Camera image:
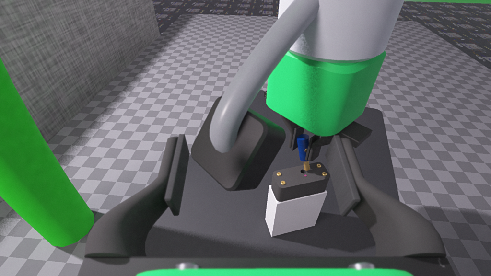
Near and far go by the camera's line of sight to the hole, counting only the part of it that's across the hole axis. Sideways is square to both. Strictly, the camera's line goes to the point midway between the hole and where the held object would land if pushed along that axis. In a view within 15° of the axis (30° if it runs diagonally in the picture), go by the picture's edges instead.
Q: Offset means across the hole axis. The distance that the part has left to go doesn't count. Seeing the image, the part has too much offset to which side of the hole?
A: The right
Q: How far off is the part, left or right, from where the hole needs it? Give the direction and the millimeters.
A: 3 mm right
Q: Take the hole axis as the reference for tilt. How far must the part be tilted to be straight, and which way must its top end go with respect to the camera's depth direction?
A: 6 degrees, top end toward the camera
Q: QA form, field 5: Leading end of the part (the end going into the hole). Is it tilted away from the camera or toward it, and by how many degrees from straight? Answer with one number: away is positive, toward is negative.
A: -6°
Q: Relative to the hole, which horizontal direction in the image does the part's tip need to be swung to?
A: Left
